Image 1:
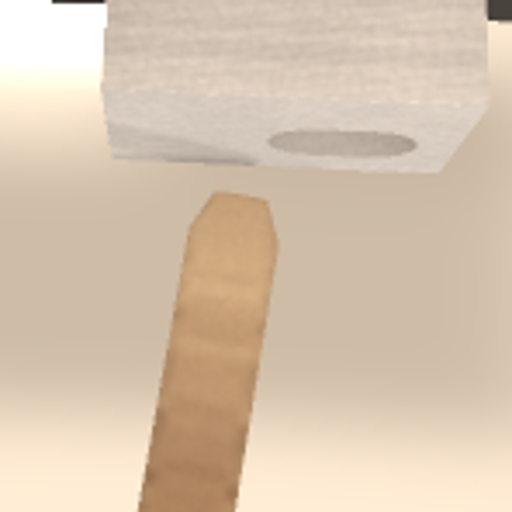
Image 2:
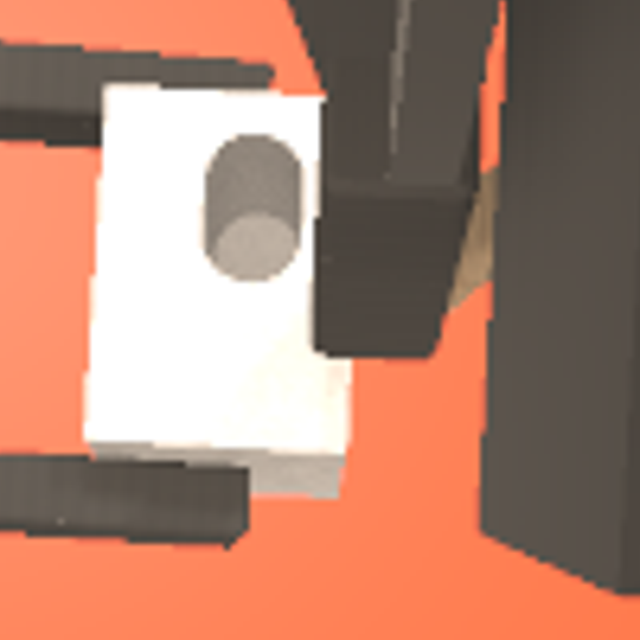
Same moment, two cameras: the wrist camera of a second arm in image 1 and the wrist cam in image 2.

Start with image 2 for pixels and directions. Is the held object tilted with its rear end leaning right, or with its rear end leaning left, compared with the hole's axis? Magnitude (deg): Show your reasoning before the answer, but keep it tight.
Leading end at (358, 304)
50 mm back along its center line: (403, 275)
If it were straight, that would be at (379, 177)
The difference has a component of 24.0 px right
At about 14.17 px/mm, that's 24.0 / 14.17 = 1.7 mm
Its rear end leans asin(1.7 / 50) = 2° that way, so its leading end points left
So: 2° right
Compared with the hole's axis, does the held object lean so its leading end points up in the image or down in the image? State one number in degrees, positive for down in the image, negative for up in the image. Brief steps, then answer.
Leading end at (358, 304)
50 mm back along its center line: (403, 275)
If it were straight, that would be at (379, 177)
The difference has a component of 97.1 px down in the image
At about 13.91 px/mm, that's 97.1 / 13.91 = 7.0 mm
Its rear end leans asin(7.0 / 50) = 8° that way, so its leading end points up in the image
So: -8
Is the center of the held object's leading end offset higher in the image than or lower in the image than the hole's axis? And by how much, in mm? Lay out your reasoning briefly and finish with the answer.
Leading end at (358, 304), hole at (253, 207)
Gap along the axis ≈ 3.3 mm
Pushed straight in, it lands at (357, 310)
Its miss has a component of 102.9 px down in the image
Scale that way ≈ 10.75 px/mm
Offset = 102.9 / 10.75 = 9.6 mm
So: 9.6 mm lower
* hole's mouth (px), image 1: (342, 144)
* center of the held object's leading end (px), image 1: (240, 197)
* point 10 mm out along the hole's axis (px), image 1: (341, 248)
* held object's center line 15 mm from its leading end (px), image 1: (214, 345)
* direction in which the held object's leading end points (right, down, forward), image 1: [0.19, -0.94, 0.27]
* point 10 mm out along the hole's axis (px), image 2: (251, 183)
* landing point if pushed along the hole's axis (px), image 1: (241, 165)
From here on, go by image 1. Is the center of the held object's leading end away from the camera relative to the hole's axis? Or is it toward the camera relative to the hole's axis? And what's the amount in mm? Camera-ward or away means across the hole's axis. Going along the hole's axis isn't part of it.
9.3 mm away
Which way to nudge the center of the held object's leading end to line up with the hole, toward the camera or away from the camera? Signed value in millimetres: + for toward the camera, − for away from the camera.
9.3
